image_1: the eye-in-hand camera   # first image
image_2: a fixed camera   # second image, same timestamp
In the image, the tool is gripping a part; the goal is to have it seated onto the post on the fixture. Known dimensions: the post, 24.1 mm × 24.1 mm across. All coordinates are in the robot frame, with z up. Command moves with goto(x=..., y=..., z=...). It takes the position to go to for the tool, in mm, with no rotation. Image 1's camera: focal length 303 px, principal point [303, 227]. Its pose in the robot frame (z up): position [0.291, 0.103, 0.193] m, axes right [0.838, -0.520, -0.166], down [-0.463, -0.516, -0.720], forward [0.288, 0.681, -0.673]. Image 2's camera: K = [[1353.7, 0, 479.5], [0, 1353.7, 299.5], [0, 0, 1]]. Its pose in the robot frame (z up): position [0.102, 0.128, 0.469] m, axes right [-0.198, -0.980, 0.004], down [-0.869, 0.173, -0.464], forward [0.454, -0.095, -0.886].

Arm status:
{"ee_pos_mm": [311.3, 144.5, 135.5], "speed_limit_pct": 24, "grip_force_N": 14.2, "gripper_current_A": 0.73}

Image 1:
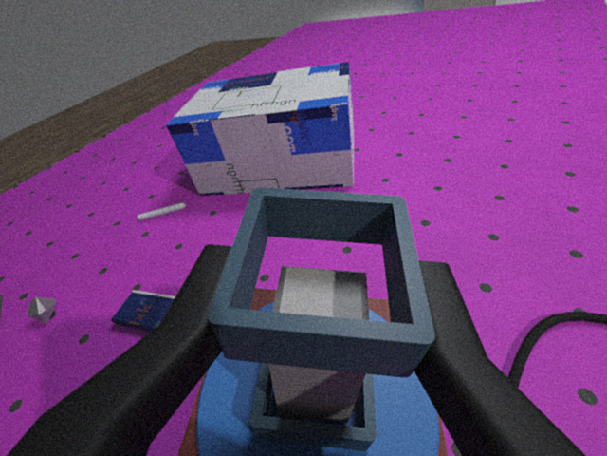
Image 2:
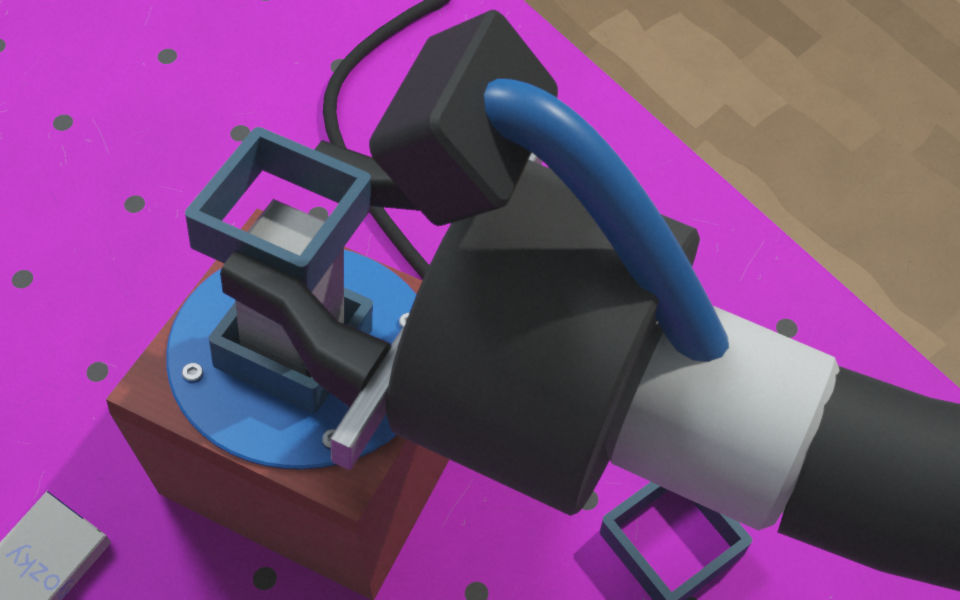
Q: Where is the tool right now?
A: [311.3, 144.5, 135.5]
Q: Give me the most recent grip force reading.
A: 14.2 N
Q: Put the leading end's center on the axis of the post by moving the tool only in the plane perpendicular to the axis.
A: goto(x=310.6, y=143.1, z=135.4)
